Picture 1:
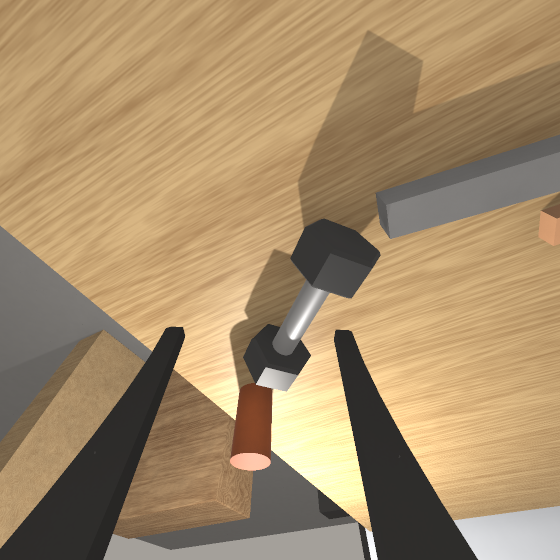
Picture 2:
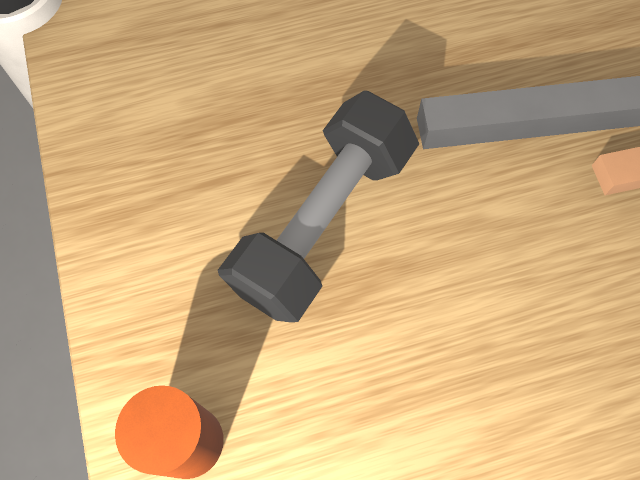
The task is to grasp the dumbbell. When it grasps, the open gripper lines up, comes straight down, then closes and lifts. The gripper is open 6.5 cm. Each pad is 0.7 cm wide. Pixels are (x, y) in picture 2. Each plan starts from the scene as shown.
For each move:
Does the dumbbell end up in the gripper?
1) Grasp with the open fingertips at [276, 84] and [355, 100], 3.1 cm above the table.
No
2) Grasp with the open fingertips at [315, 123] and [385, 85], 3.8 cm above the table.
No
